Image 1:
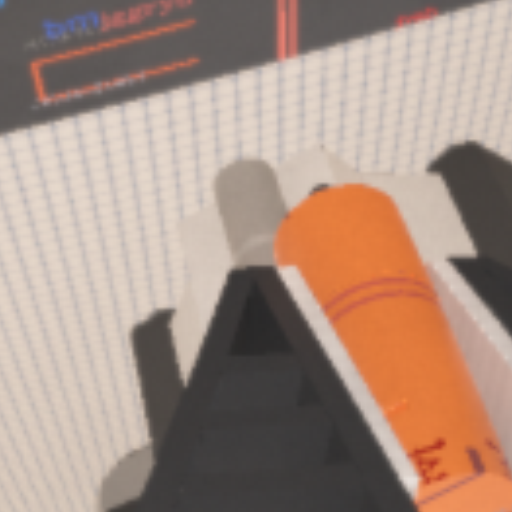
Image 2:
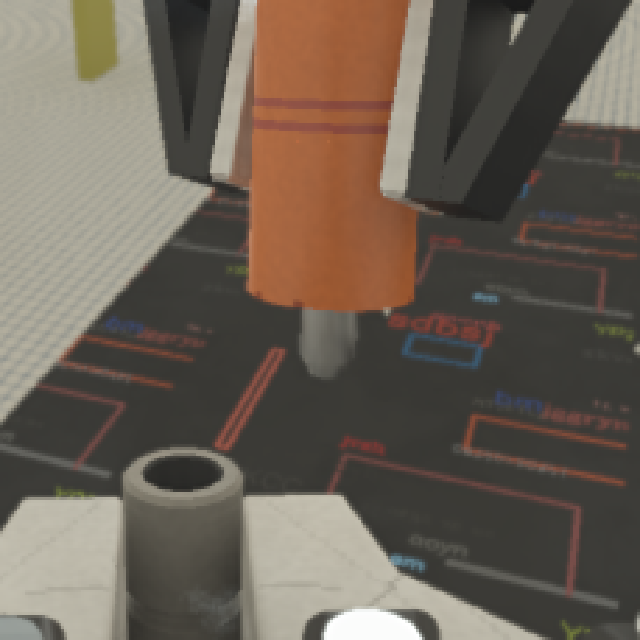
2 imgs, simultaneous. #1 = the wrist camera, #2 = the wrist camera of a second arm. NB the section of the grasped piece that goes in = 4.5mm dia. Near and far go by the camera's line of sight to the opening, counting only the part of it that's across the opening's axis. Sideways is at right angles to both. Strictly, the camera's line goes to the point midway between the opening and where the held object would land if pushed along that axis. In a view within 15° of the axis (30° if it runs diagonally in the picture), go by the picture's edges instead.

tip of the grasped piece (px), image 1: [321, 194]
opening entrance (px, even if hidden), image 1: [284, 313]
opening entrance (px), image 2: [182, 472]
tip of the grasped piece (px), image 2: [326, 373]
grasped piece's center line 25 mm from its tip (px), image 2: [337, 72]
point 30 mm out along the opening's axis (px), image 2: [177, 29]
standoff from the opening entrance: 0.09 cm
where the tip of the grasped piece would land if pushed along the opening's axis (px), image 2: [326, 384]
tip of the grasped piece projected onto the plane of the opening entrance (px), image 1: [318, 188]
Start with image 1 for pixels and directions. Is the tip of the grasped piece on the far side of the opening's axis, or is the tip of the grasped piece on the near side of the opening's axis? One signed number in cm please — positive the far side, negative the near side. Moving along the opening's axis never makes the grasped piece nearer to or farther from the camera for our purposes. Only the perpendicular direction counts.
-1.80
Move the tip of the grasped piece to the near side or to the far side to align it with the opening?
far side
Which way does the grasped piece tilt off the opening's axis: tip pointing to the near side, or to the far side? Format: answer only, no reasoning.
far side
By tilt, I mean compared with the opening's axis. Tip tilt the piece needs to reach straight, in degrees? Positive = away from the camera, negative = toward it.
-4°
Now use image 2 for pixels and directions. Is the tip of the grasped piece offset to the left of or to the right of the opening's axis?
right
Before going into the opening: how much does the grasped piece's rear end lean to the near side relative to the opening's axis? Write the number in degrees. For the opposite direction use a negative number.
-4
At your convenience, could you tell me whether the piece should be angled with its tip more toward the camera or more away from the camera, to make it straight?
Away
